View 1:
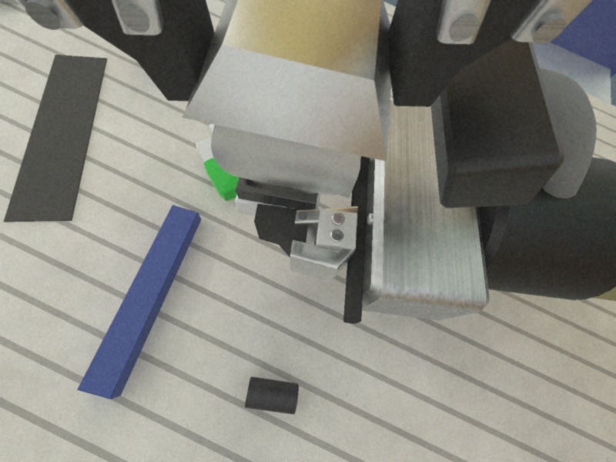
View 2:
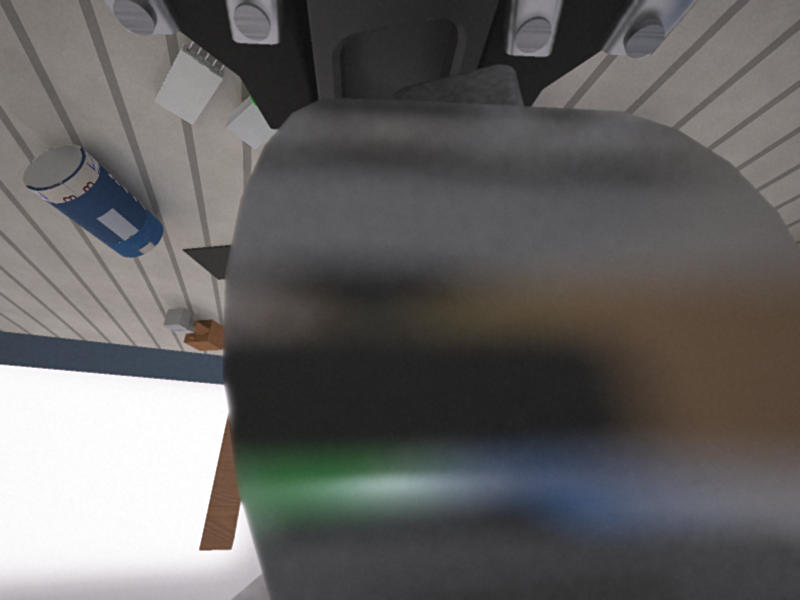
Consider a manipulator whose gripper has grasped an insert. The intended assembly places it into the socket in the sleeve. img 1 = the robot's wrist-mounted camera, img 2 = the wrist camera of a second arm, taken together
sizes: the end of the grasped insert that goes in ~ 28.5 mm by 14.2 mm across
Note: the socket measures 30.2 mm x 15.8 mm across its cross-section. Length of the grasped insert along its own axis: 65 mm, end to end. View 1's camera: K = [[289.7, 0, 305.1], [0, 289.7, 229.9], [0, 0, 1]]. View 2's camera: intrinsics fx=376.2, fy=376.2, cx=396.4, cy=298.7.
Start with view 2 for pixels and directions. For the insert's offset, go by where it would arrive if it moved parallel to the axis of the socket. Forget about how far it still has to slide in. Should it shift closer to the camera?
No

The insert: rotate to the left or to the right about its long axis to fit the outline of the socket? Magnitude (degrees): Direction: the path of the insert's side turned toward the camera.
Right, 2°

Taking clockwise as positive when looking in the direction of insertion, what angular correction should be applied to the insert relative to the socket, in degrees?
2°

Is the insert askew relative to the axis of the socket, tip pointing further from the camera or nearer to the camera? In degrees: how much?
Further, 5°
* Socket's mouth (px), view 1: [280, 175]
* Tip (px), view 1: [286, 174]
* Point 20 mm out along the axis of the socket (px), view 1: [279, 147]
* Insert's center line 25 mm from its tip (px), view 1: [292, 136]
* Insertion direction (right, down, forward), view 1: [-0.05, 0.38, 0.93]
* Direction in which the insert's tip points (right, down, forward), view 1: [-0.14, 0.33, 0.93]
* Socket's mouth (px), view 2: [391, 116]
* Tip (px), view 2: [434, 157]
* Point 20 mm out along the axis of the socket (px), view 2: [388, 224]
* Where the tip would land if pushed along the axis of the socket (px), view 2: [433, 98]
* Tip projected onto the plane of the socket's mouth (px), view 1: [286, 187]
